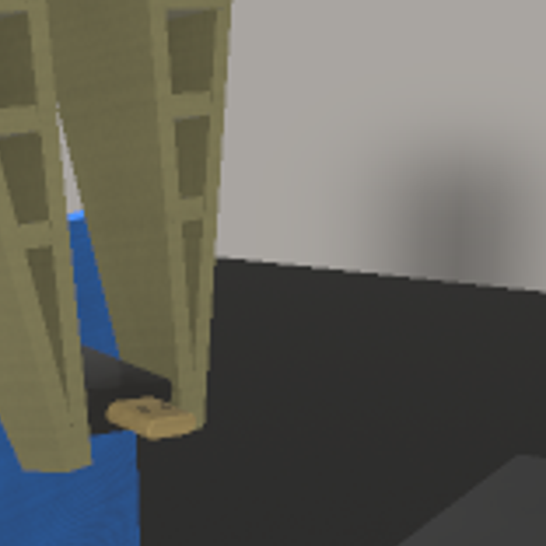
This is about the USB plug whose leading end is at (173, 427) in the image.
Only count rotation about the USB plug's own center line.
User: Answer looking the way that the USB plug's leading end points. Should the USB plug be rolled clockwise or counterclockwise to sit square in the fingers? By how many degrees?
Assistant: clockwise, 7°
